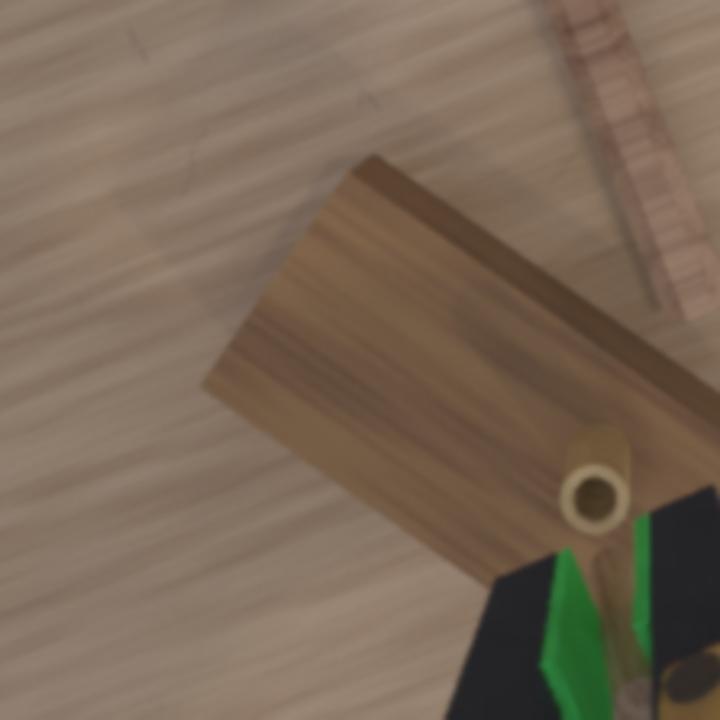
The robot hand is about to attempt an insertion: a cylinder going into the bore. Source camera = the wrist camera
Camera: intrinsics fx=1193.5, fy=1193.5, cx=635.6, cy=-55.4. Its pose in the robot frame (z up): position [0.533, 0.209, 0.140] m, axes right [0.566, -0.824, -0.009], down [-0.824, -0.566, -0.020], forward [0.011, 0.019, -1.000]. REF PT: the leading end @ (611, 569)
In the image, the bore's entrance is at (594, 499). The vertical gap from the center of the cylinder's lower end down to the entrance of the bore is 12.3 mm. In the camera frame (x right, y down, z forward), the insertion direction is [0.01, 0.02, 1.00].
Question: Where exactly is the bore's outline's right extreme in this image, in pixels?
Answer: (616, 501)

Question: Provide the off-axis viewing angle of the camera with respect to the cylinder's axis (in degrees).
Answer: 16.0°

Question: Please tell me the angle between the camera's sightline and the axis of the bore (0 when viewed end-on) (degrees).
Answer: 23.9°

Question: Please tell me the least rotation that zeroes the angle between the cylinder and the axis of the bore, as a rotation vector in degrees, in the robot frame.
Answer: [2, -12, 0]

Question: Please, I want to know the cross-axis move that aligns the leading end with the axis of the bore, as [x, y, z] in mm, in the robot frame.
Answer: [0.6, 3.4, 0.0]

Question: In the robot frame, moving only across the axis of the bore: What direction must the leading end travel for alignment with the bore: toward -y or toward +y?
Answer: +y

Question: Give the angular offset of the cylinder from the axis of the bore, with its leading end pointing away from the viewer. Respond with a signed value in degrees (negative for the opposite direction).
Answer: 11.3

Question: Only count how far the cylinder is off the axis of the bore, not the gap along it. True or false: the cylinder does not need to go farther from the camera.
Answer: True

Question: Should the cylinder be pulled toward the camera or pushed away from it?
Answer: pulled

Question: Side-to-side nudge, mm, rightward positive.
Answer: -2.6 mm

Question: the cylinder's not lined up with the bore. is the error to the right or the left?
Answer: to the right

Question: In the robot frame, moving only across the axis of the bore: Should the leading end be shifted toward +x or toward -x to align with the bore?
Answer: +x
